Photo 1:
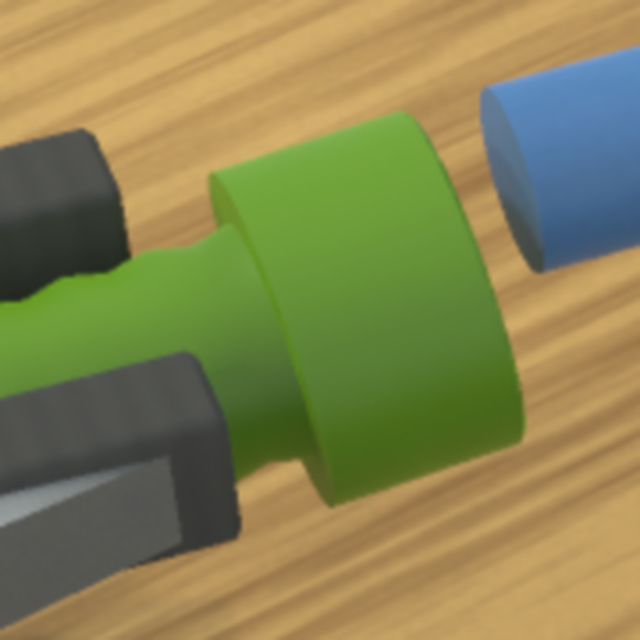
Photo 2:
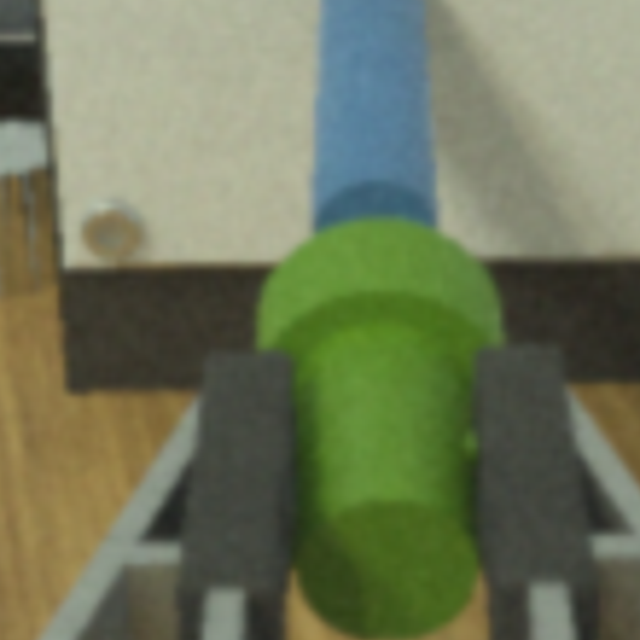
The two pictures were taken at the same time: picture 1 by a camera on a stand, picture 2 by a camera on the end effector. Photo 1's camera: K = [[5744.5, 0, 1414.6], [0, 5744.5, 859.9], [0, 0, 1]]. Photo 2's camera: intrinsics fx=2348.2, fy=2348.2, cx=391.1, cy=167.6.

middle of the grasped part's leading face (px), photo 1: (463, 276)
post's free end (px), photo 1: (511, 181)
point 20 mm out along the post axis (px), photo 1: (145, 281)
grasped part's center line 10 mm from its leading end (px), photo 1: (286, 336)
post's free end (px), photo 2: (375, 239)
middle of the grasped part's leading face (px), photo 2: (379, 320)
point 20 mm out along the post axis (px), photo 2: (377, 365)
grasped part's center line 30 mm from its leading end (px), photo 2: (387, 559)
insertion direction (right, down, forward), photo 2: [-0.01, -0.42, 0.91]
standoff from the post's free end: 3 mm
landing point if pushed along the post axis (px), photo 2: (379, 300)
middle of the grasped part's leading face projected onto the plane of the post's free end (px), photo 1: (522, 260)
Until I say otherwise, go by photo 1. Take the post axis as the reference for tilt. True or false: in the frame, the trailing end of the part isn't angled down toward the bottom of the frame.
False
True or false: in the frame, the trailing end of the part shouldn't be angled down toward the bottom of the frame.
True
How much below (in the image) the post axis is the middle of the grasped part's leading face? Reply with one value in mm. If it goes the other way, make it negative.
+4
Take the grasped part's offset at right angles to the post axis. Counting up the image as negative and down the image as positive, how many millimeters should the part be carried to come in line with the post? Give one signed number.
-4 mm
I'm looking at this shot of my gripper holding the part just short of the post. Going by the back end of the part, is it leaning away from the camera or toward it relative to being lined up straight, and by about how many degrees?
Away from the camera, 2.1°
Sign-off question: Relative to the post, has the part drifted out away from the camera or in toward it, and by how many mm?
Out away from the camera, 3 mm
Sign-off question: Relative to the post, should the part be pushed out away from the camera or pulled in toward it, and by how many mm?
In toward the camera, 3 mm
